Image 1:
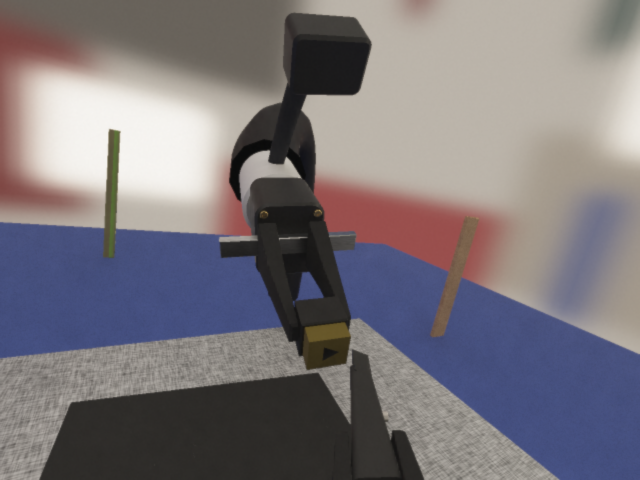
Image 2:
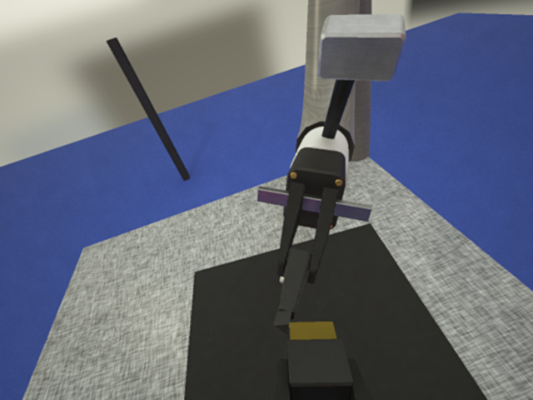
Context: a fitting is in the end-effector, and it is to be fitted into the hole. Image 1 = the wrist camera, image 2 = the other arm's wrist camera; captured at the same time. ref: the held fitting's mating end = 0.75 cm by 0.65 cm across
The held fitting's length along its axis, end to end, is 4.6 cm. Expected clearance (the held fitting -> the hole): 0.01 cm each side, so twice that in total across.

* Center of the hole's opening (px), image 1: (328,353)
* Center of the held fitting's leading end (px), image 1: (357,355)
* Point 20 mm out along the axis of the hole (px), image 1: (344,398)
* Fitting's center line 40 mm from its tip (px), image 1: (373,463)
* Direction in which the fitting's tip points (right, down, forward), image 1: [-0.01, -0.45, 0.89]
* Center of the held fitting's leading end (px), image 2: (283,328)
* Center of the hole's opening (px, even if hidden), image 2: (310,335)
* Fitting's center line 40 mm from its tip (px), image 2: (297,264)
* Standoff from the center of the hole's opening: 3.2 mm
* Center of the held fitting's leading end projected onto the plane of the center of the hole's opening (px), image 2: (283,335)
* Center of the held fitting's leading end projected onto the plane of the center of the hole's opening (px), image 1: (354,349)

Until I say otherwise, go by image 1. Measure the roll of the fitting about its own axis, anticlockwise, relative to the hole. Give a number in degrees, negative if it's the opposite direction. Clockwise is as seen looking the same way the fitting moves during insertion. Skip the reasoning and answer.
7

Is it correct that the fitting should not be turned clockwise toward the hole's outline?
No

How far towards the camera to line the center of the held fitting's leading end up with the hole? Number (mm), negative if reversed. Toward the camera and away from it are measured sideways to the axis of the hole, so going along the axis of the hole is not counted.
3.8

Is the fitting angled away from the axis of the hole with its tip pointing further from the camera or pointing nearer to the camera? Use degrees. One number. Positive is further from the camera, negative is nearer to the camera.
7

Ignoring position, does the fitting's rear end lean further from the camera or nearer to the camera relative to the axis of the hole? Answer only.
Nearer

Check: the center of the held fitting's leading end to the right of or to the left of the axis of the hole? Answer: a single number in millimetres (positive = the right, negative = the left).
10.6

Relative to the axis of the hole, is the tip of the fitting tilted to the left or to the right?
Right

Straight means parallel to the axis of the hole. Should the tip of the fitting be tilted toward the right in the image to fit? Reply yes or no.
no
